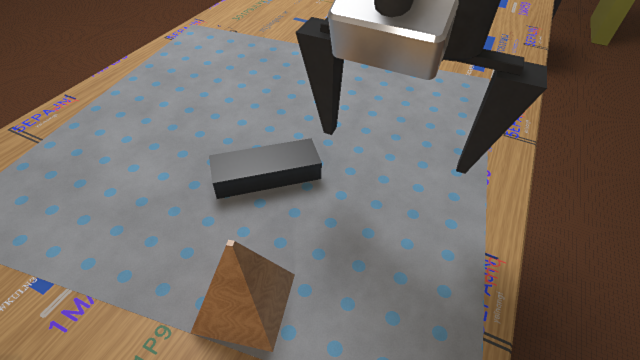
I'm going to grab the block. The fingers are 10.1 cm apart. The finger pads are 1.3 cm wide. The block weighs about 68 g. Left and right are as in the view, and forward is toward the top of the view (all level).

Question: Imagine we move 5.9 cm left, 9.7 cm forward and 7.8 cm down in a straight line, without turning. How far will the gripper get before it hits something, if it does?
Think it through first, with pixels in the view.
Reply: Path of the gripper's tip: (392, 148) to (317, 141)
Height above the table: 6.0 cm to -1.8 cm
After 10.8 cm, a finger hits the table at (288, 127).
Answer: About 10.8 cm
